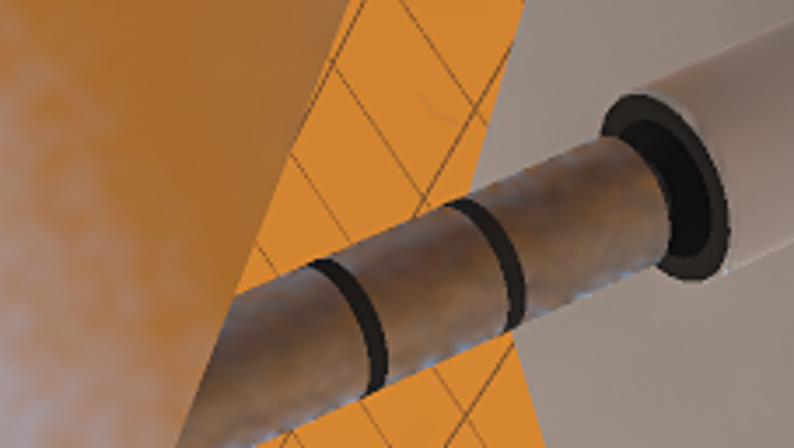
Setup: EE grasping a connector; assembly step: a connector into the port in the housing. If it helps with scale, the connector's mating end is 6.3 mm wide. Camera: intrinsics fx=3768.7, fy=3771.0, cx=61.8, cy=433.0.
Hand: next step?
It's lined up and straight, so push it straight in.

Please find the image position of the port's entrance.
(663, 188)

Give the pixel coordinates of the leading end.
(641, 194)

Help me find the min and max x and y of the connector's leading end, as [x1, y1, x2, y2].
[610, 148, 672, 239]

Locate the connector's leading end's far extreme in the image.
(617, 205)

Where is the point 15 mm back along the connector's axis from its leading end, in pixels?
(373, 313)

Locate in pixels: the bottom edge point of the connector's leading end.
(661, 238)

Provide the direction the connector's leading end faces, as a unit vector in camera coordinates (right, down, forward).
[0.84, -0.37, 0.38]

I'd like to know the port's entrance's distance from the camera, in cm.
17.5 cm

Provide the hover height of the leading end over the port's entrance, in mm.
1.2

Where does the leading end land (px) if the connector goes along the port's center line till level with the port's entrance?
(661, 185)
